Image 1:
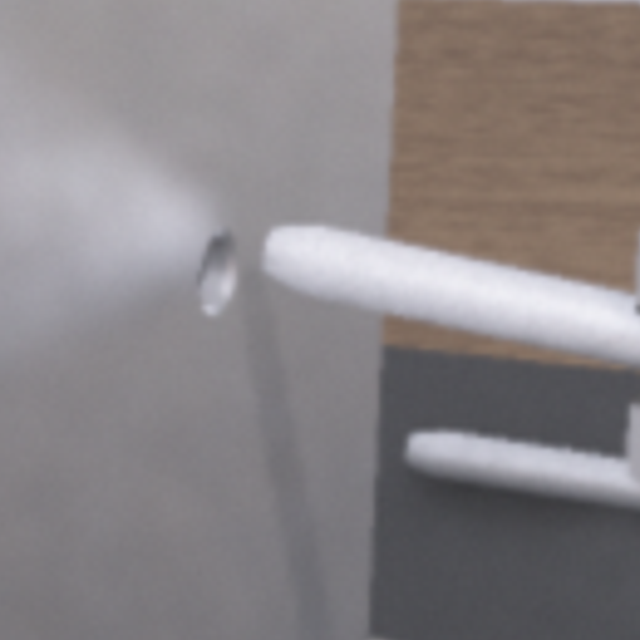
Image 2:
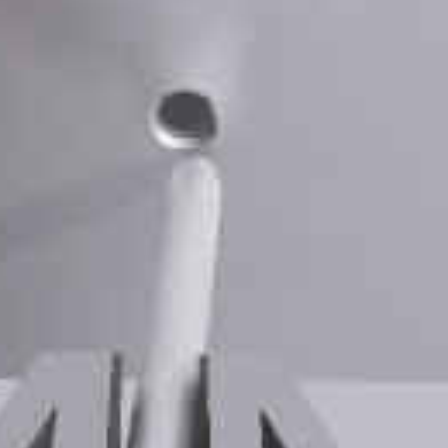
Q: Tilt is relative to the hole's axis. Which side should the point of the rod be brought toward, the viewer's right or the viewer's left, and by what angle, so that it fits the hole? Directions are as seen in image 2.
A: The viewer's left, 4°
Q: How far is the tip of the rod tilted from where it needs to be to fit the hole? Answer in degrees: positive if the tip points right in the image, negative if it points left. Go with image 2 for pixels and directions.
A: +4°
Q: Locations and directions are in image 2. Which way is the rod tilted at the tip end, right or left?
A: Right
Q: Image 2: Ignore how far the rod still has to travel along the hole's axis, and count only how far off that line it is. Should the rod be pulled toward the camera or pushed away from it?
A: pulled
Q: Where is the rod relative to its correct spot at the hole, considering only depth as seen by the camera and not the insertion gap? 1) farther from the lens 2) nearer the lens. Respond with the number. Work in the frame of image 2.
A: 1
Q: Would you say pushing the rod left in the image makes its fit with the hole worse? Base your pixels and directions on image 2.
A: No
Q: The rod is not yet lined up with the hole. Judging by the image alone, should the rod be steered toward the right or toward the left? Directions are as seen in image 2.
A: Toward the left
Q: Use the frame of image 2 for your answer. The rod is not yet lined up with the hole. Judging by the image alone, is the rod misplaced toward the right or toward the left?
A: Toward the right
